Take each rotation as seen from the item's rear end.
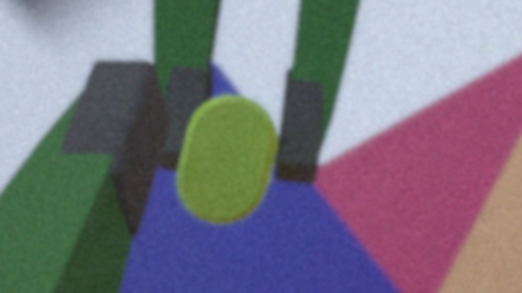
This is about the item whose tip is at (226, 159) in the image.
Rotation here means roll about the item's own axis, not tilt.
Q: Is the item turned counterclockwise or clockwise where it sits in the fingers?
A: Counterclockwise
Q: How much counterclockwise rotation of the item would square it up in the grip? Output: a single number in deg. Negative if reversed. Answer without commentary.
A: -7
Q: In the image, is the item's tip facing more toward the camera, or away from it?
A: Toward
